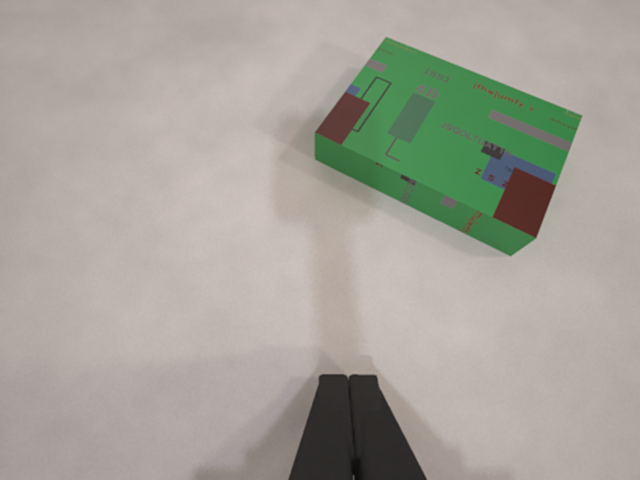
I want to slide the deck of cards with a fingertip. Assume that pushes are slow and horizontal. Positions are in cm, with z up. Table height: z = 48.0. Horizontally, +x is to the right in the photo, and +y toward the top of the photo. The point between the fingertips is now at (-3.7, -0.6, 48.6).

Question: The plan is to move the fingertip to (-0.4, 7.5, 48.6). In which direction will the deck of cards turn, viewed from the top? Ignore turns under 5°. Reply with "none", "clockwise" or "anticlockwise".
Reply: none
